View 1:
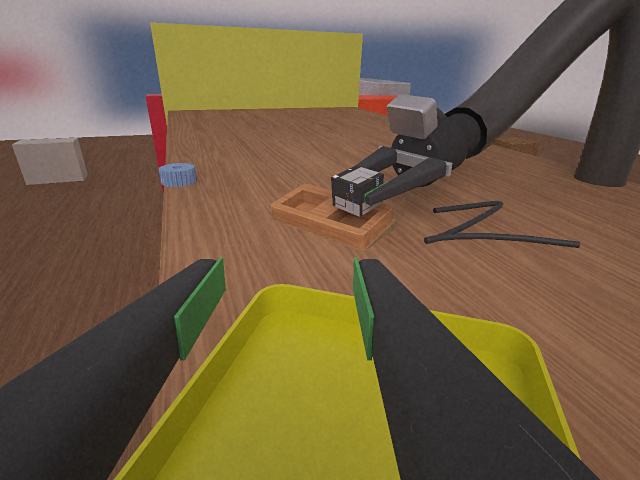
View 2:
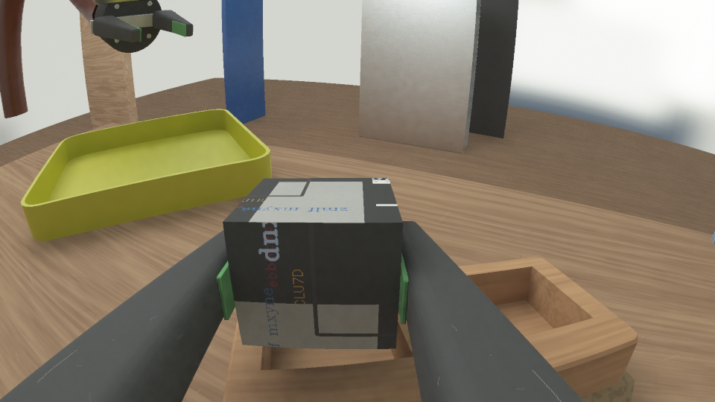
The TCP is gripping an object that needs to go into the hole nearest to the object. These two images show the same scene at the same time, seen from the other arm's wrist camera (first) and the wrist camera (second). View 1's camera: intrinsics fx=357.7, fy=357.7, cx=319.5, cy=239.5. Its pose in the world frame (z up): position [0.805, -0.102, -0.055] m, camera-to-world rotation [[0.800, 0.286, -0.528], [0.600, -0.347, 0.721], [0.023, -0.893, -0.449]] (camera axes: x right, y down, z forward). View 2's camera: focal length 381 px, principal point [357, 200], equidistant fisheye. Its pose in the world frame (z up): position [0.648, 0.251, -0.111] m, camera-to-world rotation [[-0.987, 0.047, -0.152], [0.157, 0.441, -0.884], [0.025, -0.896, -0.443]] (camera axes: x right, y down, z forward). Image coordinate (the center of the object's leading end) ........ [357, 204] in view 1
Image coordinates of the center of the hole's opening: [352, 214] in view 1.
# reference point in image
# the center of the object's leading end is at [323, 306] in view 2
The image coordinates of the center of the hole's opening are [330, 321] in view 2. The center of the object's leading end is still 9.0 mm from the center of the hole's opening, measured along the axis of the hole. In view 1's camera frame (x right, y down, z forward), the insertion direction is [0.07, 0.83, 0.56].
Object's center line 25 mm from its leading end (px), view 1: [357, 180]
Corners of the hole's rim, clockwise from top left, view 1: [325, 218], [347, 201], [379, 210], [359, 228]
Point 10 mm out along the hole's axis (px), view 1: [352, 205]
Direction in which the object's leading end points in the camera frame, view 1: [0.07, 0.83, 0.56]
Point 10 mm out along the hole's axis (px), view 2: [329, 291]
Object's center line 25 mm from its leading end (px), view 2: [319, 214]
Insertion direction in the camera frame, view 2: [0.00, 0.95, 0.30]
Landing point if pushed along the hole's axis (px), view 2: [325, 334]
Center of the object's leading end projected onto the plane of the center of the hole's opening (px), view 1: [357, 212]
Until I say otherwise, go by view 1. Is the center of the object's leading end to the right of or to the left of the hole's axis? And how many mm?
Right, 4.8 mm
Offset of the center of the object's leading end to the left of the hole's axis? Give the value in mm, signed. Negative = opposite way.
-4.8
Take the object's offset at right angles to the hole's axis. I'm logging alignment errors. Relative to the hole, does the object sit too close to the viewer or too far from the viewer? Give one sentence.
It sits too far from the viewer.
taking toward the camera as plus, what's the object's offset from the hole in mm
-3.7 mm
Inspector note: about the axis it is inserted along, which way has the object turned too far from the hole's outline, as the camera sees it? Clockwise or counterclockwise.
clockwise
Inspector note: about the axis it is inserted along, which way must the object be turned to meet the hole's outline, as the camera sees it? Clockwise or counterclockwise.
counterclockwise
